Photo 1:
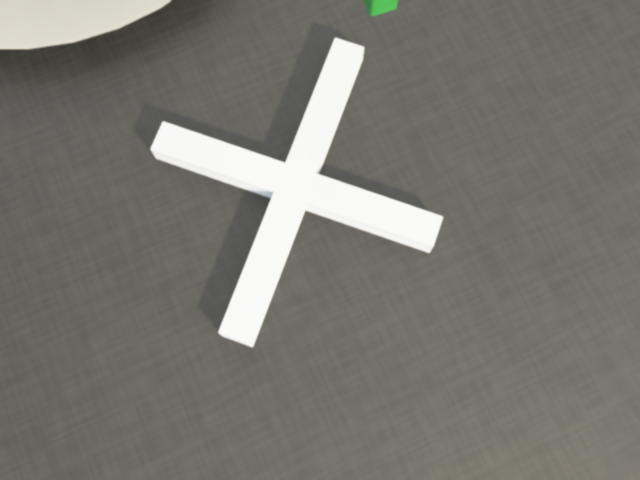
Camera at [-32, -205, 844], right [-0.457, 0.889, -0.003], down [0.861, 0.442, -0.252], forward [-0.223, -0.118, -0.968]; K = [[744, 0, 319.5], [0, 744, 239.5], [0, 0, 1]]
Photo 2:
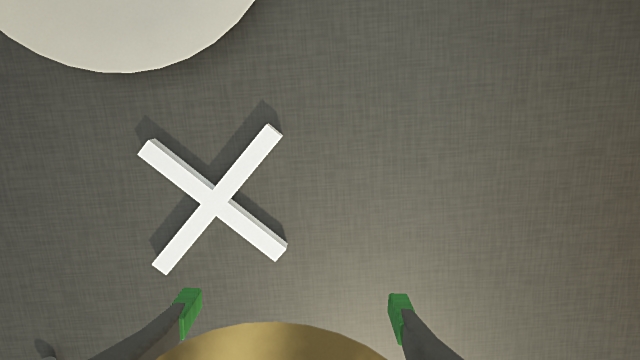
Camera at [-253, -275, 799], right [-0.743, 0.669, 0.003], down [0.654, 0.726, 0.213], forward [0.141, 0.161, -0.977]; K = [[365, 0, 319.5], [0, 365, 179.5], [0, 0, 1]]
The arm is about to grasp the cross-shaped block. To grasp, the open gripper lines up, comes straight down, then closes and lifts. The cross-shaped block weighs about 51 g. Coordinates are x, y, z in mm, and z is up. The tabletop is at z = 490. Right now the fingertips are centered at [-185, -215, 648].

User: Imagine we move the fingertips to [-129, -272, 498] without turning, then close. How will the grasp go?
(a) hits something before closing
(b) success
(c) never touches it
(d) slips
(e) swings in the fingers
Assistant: b
